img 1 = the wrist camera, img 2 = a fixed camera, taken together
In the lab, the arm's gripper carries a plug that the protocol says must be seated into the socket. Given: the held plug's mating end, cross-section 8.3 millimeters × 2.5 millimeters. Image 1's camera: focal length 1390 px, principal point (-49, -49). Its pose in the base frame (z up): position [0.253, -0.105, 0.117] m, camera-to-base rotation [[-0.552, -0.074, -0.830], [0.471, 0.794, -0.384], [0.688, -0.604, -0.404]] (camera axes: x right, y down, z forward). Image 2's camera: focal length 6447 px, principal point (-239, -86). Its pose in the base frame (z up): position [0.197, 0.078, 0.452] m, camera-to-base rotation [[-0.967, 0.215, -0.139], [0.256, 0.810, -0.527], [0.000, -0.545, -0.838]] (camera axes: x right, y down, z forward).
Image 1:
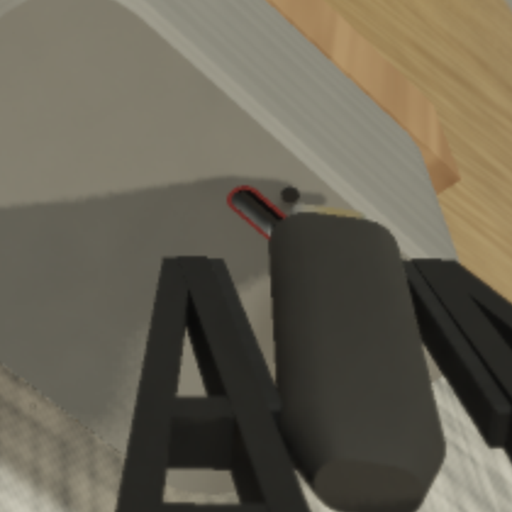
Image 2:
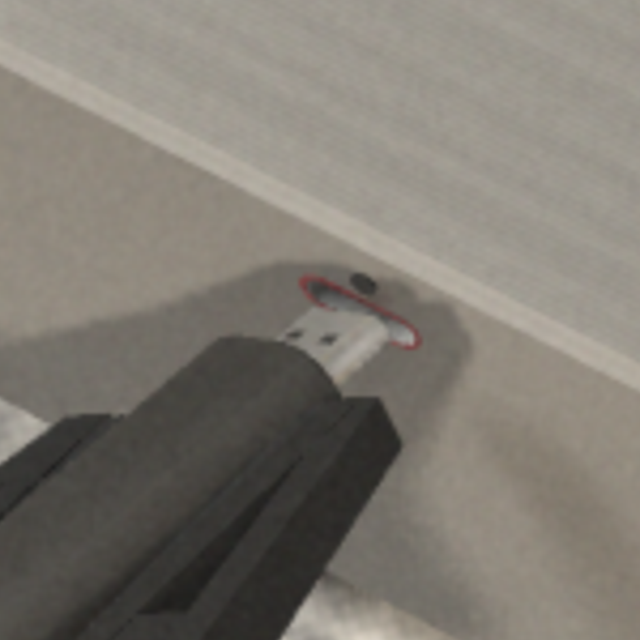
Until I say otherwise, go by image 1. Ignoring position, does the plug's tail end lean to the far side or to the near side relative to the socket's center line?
near side
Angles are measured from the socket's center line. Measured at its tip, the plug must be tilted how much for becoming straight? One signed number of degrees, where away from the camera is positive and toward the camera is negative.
-14°
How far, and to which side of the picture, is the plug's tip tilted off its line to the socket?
3° to the right
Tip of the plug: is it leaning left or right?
Right.
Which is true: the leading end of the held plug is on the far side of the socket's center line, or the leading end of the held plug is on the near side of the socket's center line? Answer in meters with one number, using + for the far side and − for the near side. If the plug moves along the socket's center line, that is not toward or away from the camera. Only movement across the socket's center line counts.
-0.0025
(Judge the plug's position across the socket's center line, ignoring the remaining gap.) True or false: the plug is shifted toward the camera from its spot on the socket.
True
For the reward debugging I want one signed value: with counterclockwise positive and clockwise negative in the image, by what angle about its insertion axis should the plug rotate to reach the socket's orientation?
-42°
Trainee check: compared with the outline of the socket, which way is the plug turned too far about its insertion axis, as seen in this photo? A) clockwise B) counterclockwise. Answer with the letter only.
B
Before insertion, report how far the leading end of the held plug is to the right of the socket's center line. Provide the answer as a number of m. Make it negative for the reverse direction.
0.0071
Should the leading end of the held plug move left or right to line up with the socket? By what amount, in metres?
left, 0.0071 m
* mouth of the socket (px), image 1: (260, 213)
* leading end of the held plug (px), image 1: (328, 216)
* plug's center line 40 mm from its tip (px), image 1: (361, 441)
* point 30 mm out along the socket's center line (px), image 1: (299, 421)
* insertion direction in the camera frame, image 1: [0.07, -0.50, 0.86]
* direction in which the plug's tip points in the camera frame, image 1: [0.19, -0.28, 0.94]
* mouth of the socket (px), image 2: (360, 311)
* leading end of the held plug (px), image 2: (351, 324)
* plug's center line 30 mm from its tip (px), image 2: (50, 583)
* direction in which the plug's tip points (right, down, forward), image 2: [0.71, -0.54, 0.45]
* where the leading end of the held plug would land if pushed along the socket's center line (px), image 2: (387, 268)
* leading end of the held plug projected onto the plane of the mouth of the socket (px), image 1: (320, 186)
